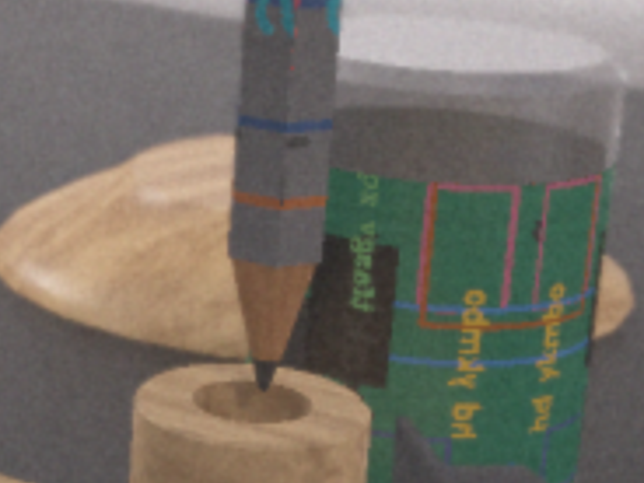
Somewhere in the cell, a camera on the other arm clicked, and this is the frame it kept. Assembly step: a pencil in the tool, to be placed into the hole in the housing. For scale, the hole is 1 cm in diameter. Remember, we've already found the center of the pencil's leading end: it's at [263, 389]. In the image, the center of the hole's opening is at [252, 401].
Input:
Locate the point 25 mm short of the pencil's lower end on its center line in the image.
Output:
[285, 94]

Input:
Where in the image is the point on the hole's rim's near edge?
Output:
[250, 422]

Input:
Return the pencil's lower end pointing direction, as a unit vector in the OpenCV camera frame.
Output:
[-0.03, 0.96, 0.29]

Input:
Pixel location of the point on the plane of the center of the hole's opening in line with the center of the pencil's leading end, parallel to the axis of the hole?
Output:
[263, 391]

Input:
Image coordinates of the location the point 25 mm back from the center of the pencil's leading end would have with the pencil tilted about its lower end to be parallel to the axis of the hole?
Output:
[285, 94]

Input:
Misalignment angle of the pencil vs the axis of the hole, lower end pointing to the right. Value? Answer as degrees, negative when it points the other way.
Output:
0

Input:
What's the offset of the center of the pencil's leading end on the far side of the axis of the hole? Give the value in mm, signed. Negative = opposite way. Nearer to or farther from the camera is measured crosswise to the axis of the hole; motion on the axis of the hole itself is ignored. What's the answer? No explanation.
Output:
2.6

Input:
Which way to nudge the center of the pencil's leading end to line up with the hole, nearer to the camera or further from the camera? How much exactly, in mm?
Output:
Nearer, 2.6 mm

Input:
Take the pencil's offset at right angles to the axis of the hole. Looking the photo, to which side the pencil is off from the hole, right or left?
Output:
Right

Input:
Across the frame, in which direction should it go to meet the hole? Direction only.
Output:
left
